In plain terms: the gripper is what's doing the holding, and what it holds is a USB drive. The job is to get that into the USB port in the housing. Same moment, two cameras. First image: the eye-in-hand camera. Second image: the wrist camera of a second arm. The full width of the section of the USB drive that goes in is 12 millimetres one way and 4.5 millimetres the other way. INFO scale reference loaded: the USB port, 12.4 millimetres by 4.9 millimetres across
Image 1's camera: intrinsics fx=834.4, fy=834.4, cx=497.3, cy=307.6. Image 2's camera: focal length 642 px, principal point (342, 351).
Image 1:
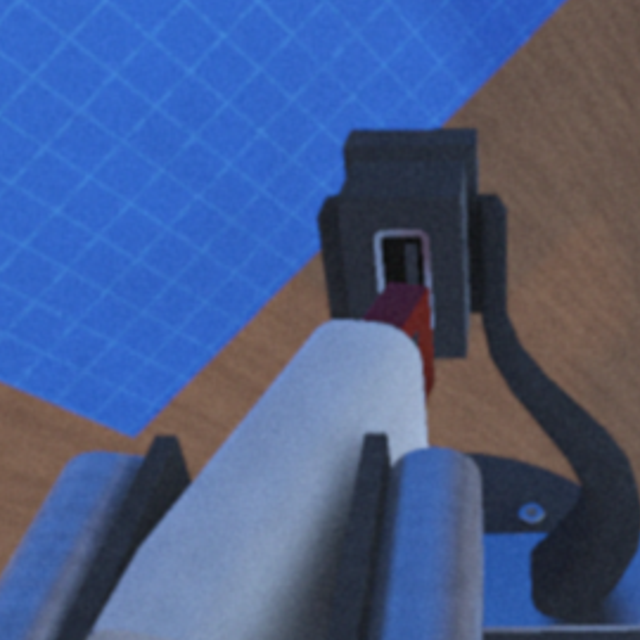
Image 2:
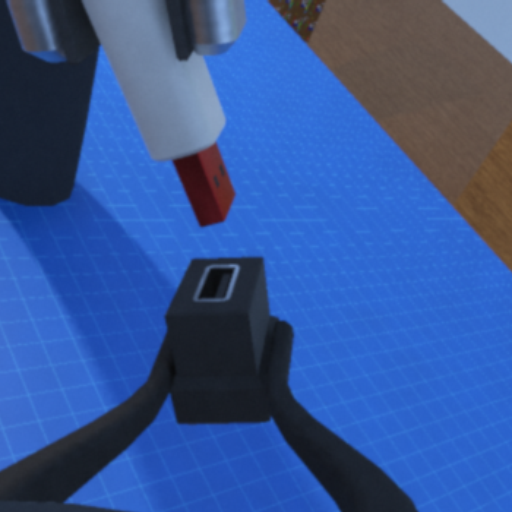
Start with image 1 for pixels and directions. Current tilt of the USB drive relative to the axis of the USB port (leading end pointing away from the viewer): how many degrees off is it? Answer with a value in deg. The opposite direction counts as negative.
-4
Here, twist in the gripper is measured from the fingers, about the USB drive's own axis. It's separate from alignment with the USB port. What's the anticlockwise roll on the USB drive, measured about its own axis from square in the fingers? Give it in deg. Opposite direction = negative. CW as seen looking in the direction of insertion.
0
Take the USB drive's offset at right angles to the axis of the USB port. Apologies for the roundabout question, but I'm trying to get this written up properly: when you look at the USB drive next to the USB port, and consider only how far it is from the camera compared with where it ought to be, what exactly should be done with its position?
Move it farther from the camera
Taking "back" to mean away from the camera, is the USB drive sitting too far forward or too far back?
too far forward
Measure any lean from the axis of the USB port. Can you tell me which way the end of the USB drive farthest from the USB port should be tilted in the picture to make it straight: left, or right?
Right
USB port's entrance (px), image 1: (404, 284)
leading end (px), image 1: (412, 334)
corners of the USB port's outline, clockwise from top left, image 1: (379, 236), (422, 235), (428, 329), (388, 329)
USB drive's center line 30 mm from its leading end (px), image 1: (288, 538)
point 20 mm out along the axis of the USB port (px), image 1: (385, 376)
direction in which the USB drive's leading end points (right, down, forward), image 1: [0.22, -0.47, 0.85]
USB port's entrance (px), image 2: (217, 282)
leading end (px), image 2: (219, 211)
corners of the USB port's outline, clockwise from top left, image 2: (210, 267), (236, 266), (225, 299), (196, 299)
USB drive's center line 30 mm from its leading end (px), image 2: (142, 19)
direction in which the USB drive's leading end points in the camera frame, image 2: [0.26, 0.80, 0.54]
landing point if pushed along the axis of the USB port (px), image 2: (229, 280)
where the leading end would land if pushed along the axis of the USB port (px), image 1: (422, 278)
